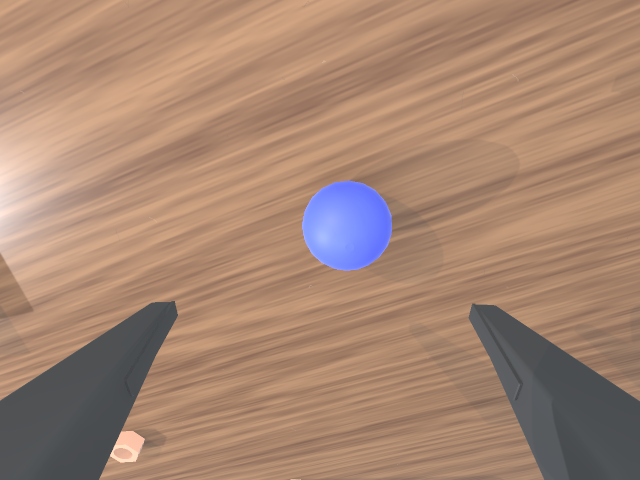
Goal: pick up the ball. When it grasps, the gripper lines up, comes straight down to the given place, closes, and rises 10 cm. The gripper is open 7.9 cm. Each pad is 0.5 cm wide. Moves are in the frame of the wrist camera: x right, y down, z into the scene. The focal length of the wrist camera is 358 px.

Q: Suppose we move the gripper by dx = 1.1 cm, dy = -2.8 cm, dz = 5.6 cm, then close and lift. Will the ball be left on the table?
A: No

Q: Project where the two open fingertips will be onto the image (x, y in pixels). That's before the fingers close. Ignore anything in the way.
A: [255, 218] and [442, 219]

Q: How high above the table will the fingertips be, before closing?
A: 1.9 cm

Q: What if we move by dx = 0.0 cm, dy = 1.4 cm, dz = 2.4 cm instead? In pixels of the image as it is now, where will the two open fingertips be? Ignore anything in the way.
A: [205, 336] and [439, 339]

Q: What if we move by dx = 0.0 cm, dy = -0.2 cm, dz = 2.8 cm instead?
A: [209, 287] and [435, 289]
